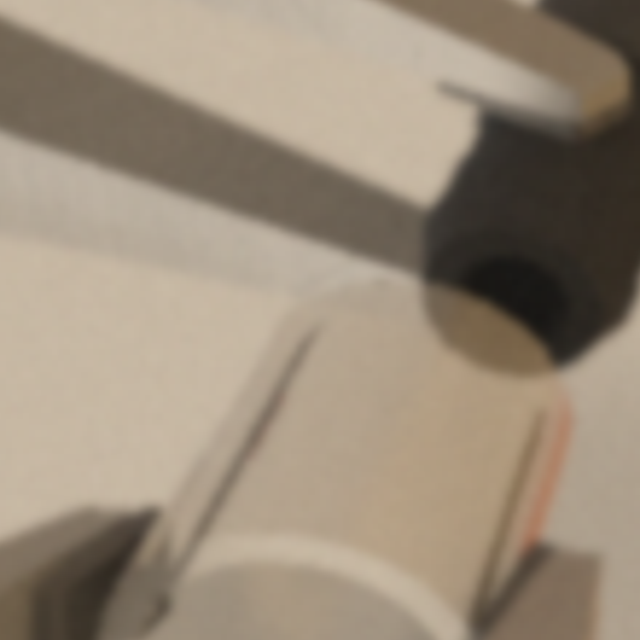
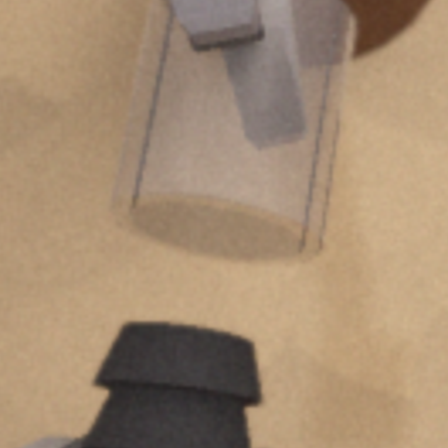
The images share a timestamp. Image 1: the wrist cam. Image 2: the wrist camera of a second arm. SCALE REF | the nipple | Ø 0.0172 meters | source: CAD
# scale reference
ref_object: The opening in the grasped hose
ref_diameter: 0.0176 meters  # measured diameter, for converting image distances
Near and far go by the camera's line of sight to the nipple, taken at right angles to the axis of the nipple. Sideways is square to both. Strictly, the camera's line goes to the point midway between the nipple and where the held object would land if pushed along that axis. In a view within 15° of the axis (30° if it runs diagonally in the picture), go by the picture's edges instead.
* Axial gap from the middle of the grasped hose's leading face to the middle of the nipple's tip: 10.5 mm
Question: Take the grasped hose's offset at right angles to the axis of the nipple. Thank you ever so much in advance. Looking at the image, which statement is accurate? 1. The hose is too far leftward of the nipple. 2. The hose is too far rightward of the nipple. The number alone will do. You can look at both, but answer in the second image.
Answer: 2
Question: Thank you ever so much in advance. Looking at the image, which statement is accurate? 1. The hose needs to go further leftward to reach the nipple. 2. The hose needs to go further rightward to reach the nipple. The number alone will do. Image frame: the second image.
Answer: 1
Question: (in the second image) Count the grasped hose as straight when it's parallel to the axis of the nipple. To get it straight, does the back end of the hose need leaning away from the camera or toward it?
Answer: Toward the camera
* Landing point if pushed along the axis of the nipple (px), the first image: (457, 327)
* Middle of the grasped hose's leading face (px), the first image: (415, 407)
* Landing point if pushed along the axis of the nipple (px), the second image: (203, 329)
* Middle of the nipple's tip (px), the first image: (512, 304)
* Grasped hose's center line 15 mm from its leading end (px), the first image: (355, 545)
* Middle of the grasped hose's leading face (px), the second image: (219, 233)
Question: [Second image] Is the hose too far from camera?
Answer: No
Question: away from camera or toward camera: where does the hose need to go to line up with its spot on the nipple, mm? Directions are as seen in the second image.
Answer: away from camera, 4.7 mm
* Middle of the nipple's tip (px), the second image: (189, 335)
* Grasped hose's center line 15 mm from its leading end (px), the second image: (241, 104)
